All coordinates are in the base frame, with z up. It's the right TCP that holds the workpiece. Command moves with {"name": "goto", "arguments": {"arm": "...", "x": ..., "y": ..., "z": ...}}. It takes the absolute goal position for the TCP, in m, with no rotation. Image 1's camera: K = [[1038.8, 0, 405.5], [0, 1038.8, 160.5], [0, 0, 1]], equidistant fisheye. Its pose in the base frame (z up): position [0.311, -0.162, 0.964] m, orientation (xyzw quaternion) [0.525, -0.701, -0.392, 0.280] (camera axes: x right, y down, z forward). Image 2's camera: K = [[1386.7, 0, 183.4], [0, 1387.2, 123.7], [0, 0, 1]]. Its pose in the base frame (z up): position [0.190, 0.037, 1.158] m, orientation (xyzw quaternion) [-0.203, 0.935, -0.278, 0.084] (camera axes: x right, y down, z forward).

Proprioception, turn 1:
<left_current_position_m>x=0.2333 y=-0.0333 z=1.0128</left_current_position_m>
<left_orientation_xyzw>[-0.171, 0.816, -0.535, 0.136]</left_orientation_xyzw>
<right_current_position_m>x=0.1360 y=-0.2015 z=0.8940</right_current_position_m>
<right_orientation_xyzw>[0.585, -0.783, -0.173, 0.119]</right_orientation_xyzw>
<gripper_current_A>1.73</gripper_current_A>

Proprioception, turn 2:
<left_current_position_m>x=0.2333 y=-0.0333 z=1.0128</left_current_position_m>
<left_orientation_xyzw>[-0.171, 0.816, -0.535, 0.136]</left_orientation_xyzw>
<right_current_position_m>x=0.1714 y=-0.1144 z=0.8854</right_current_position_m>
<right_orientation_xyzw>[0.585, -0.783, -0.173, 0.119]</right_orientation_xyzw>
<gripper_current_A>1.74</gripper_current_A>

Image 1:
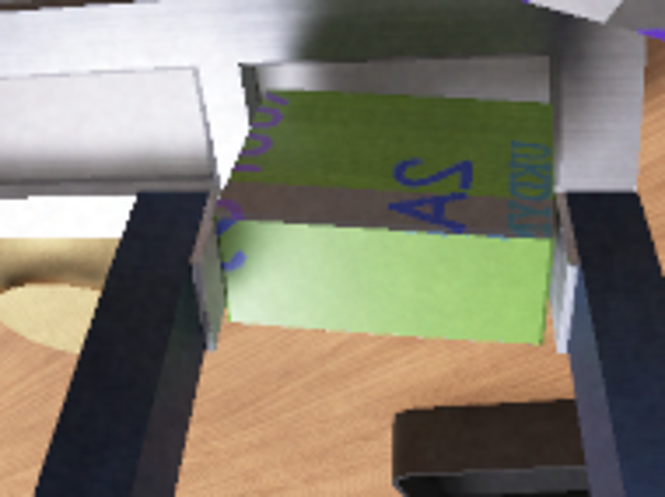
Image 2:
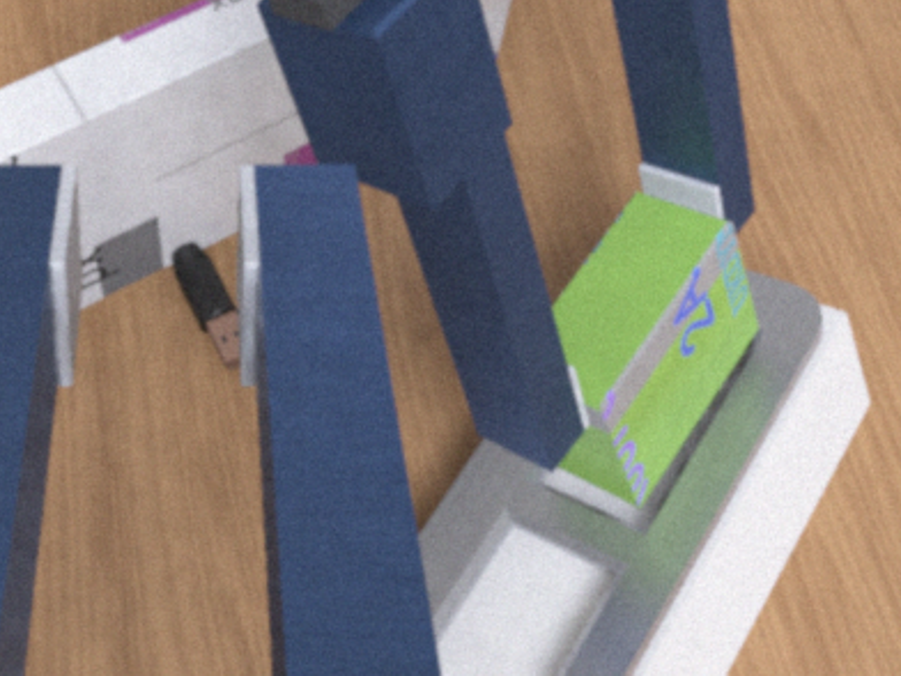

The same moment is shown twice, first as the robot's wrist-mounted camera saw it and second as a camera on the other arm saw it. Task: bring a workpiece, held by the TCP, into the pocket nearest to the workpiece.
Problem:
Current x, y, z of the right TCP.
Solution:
x=0.1714 y=-0.1144 z=0.8854

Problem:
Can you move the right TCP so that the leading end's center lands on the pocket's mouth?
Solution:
{"name": "goto", "arguments": {"arm": "right", "x": 0.1725, "y": -0.1137, "z": 0.8815}}
